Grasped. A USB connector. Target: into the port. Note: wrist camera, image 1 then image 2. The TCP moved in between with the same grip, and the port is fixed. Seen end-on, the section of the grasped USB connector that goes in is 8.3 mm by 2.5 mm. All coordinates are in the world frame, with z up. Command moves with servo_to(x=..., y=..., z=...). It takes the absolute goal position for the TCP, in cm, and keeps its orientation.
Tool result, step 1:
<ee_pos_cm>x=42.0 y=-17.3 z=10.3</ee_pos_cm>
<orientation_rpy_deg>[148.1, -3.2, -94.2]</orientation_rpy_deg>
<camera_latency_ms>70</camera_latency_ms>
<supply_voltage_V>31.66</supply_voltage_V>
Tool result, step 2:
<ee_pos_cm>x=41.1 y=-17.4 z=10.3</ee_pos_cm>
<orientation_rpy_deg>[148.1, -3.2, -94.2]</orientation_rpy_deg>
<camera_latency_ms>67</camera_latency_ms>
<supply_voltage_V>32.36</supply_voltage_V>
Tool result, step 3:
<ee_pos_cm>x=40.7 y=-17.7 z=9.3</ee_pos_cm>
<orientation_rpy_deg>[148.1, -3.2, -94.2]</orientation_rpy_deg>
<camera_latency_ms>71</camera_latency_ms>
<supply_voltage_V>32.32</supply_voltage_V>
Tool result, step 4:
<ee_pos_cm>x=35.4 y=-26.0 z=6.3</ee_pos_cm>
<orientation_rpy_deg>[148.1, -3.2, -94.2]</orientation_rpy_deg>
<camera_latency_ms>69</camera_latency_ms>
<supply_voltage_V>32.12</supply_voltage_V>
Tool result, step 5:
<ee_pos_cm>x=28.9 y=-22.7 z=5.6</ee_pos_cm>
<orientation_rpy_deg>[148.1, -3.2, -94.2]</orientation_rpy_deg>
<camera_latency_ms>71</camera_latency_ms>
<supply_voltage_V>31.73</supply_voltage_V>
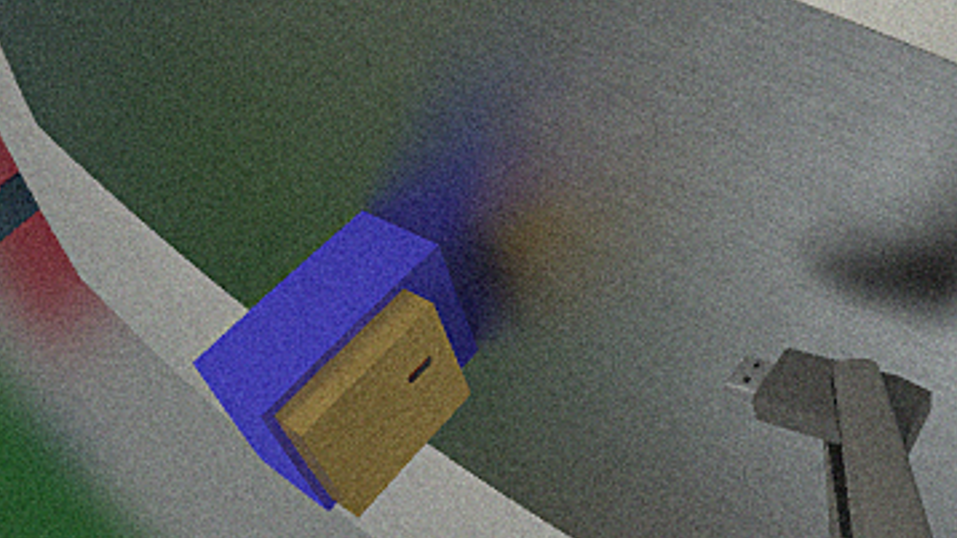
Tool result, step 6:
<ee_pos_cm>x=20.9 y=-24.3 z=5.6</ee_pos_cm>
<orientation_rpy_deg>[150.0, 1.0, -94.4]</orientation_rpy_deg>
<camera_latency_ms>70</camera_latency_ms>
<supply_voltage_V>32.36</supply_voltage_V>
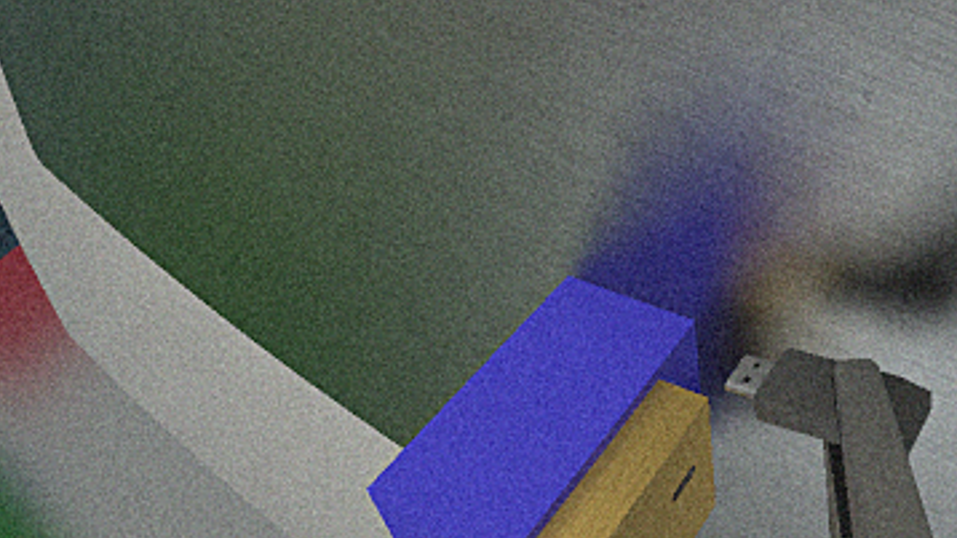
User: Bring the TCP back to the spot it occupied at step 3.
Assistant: servo_to(x=40.7, y=-17.7, z=9.3)
